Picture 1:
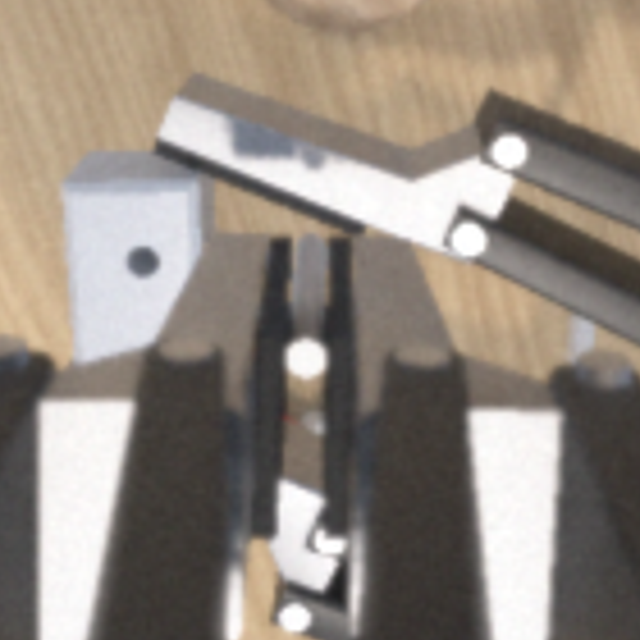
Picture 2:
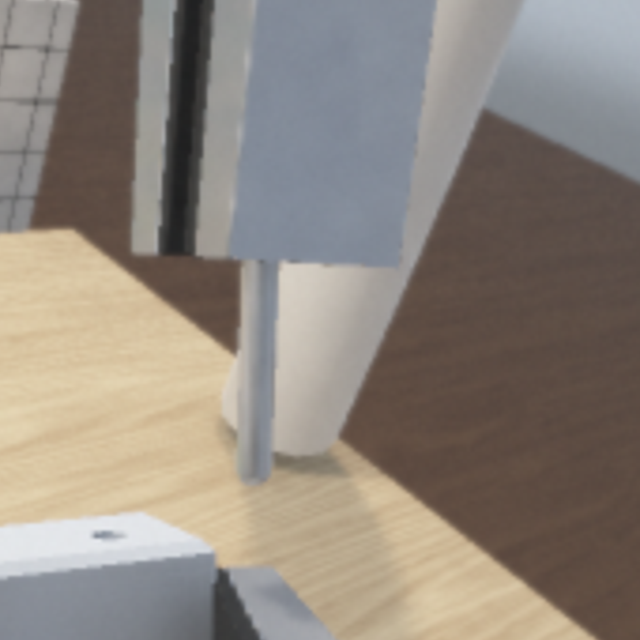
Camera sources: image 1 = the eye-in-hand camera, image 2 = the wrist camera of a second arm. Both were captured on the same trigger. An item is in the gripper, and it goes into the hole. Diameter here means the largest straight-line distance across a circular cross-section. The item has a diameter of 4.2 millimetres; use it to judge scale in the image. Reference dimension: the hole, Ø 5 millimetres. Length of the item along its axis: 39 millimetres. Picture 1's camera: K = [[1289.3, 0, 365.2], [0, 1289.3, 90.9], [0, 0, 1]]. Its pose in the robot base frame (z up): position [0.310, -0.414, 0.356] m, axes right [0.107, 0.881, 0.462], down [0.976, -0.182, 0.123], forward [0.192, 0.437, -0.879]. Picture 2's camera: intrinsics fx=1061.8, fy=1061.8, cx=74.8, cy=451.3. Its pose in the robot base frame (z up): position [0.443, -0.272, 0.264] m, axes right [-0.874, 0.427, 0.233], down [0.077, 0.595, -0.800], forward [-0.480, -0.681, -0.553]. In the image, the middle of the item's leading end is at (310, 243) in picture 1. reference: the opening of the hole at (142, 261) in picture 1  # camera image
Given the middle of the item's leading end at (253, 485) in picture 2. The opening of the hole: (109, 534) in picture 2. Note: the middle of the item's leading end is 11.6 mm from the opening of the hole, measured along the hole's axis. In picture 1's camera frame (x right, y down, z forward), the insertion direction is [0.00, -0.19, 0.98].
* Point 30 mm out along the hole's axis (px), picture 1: (103, 338)
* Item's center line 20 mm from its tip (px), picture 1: (308, 296)
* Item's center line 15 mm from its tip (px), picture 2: (257, 358)
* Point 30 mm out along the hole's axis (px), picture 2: (112, 318)
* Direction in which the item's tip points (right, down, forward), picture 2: [0.00, 0.98, 0.21]
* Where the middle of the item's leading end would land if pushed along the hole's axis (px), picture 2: (249, 580)
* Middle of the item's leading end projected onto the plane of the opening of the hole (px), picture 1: (314, 219)
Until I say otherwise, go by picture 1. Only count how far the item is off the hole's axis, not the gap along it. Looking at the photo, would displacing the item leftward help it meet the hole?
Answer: Yes
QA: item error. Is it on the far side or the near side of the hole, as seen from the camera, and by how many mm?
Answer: Near side, 14.6 mm
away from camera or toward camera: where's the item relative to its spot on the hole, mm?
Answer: toward camera, 14.6 mm
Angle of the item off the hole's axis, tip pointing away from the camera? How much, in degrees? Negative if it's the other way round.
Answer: -0.7
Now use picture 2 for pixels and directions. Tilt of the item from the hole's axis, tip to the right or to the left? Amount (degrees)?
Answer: 0.4° right
